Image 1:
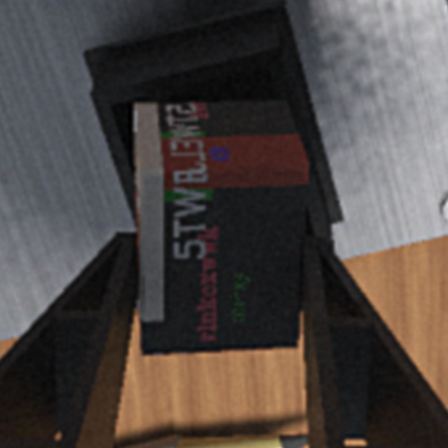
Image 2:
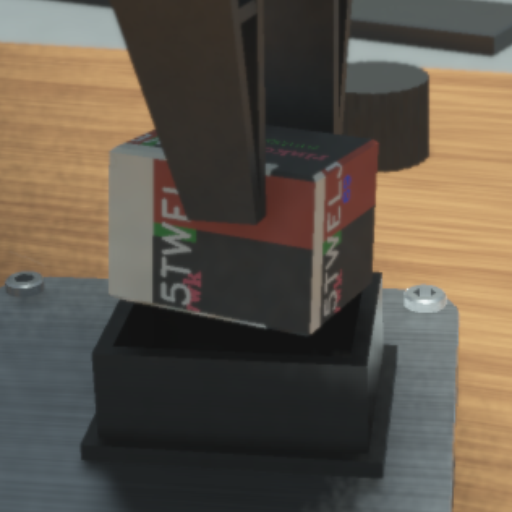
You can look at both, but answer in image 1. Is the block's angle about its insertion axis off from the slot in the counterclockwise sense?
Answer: No.

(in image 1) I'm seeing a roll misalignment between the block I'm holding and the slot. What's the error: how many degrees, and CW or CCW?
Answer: 16.3° CW

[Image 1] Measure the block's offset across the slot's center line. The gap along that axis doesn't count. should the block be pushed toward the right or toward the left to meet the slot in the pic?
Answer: toward the right

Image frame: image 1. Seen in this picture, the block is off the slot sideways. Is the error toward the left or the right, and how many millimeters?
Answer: Toward the left, 0.9 mm

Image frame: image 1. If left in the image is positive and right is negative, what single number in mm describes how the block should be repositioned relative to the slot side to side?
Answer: -0.9 mm

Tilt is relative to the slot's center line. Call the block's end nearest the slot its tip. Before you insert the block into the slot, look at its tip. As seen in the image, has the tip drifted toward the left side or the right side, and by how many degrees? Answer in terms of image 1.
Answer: The left side, 5.9 degrees

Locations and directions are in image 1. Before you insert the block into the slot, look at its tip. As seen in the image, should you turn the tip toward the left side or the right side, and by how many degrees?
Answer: The right side, 5.9 degrees
